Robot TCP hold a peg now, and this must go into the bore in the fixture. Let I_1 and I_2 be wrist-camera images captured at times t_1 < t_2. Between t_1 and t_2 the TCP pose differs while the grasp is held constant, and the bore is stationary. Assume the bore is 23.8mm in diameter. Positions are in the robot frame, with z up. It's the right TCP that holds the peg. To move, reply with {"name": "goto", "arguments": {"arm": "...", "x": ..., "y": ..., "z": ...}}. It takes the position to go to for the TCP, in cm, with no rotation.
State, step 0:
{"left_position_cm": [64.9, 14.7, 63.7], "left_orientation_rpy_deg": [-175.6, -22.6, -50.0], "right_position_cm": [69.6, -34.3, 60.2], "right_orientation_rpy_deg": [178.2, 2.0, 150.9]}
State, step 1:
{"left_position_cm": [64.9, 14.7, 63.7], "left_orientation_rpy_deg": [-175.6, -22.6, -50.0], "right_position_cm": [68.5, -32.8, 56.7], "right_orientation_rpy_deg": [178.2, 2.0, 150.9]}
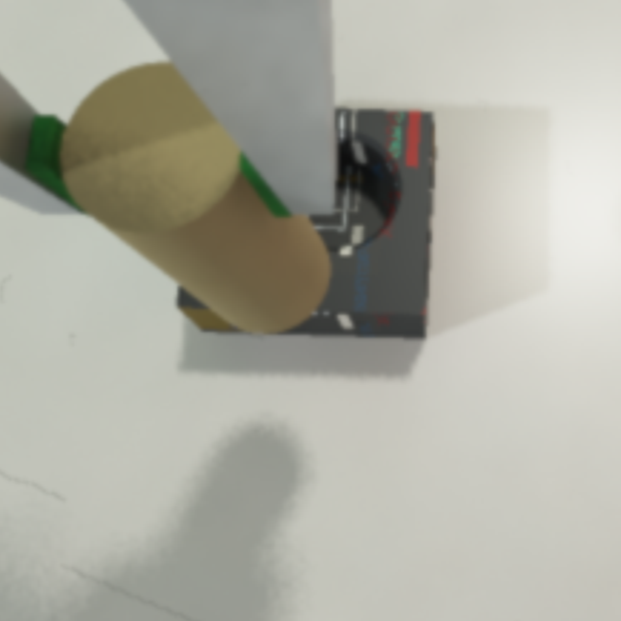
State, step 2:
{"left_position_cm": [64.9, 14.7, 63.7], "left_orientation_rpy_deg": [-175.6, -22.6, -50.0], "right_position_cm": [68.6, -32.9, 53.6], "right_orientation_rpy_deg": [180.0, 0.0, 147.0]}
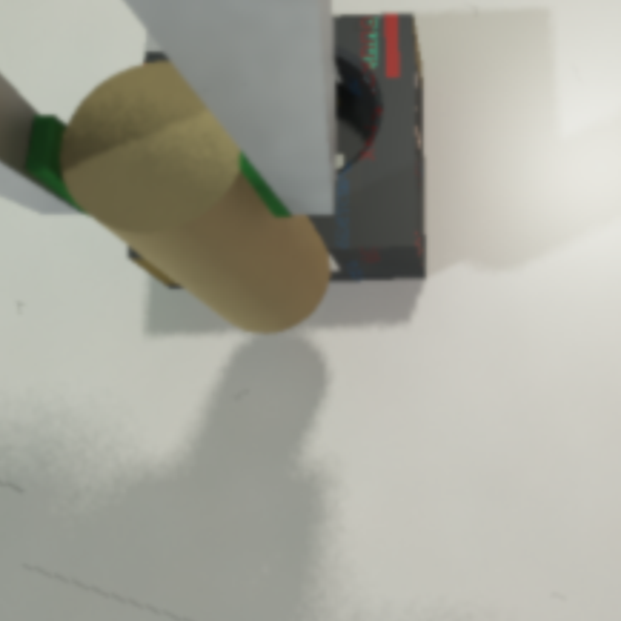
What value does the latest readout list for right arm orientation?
[180.0, 0.0, 147.0]
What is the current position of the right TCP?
[68.6, -32.9, 53.6]
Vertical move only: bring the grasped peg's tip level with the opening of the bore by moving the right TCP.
{"name": "goto", "arguments": {"arm": "right", "x": 68.6, "y": -32.9, "z": 52.8}}
